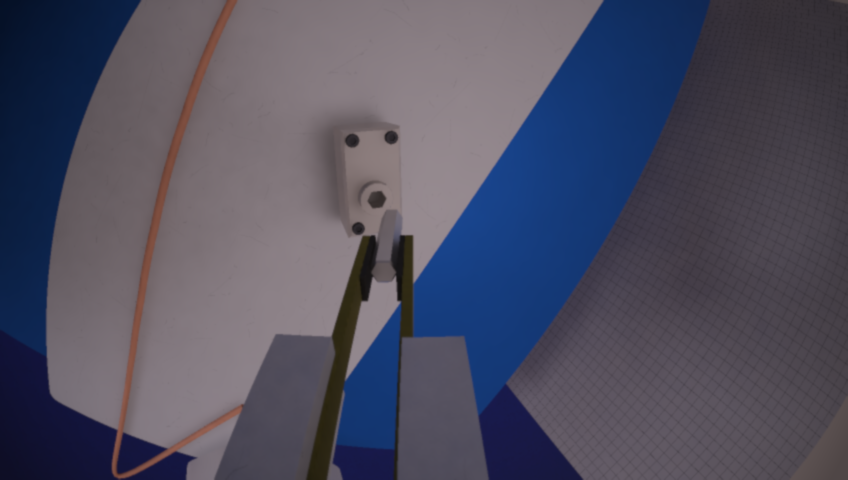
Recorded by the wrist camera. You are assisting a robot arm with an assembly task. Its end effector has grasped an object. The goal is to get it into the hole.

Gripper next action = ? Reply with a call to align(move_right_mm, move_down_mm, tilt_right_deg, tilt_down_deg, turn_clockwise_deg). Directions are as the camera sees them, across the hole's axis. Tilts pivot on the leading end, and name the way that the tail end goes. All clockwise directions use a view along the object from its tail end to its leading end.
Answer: align(-1.6, -2.3, 20, -1, 0)

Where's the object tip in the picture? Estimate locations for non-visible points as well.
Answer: x=392, y=217

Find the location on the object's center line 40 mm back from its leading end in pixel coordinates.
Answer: x=385, y=259

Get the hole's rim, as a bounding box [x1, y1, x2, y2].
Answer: [367, 190, 386, 208]

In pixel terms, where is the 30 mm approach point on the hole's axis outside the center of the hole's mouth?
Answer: x=393, y=219

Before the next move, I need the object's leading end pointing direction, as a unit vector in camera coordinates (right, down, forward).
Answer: [-0.02, -0.43, 0.90]

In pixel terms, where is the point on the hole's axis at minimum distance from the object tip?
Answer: x=388, y=213

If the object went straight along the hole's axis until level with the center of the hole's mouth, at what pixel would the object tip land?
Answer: x=380, y=203

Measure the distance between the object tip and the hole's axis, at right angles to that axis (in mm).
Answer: 2.8 mm
